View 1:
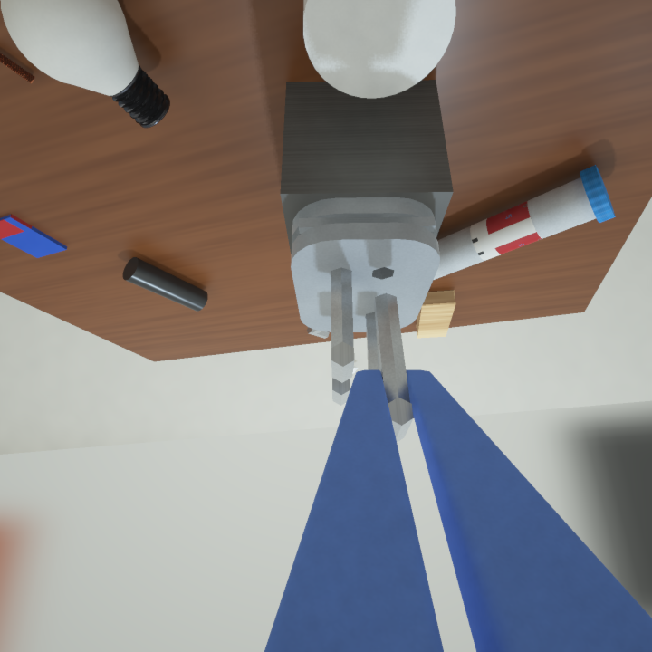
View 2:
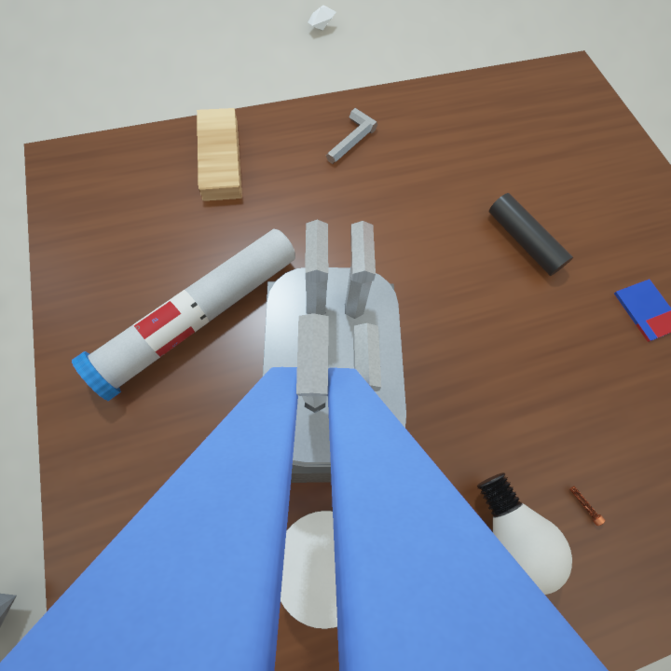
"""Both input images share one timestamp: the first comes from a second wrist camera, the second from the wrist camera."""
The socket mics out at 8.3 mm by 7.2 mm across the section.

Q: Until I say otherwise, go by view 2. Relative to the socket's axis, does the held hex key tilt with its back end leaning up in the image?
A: no

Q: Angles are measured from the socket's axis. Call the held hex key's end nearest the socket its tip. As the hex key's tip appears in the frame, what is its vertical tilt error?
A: Tip tilted up

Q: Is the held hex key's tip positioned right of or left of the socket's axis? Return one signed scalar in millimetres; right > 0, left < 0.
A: 0

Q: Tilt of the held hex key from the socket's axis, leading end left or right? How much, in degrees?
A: right, 1.1°
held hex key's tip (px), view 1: (384, 299)
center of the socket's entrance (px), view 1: (383, 273)
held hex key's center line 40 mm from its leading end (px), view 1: (398, 417)
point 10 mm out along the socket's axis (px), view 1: (384, 299)
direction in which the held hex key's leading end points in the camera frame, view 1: [-0.02, -0.85, 0.53]
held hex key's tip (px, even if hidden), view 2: (315, 395)
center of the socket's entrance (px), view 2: (315, 401)
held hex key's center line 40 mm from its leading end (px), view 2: (312, 377)
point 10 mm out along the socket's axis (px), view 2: (315, 393)
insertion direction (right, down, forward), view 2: [-0.06, 0.39, 0.92]
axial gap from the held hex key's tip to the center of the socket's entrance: 10 mm
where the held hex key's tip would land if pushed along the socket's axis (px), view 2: (315, 403)
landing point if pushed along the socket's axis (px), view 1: (383, 272)

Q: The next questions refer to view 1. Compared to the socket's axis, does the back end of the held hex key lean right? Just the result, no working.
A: yes

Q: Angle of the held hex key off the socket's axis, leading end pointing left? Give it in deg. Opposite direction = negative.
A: 2.3
